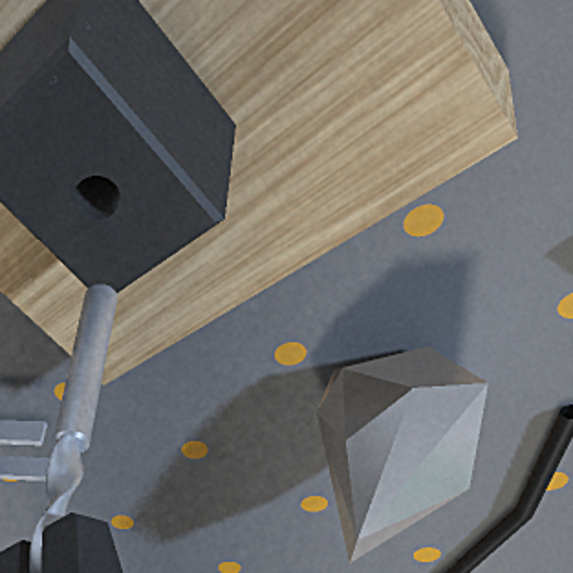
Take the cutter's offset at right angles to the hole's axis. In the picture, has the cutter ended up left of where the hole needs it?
No

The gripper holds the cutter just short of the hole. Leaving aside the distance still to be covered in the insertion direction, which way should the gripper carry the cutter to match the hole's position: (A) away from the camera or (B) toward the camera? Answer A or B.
B

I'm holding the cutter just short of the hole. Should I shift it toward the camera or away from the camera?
I should shift it toward the camera.

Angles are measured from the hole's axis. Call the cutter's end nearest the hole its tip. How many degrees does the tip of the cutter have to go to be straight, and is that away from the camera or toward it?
2°, away from the camera

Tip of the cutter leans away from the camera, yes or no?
No
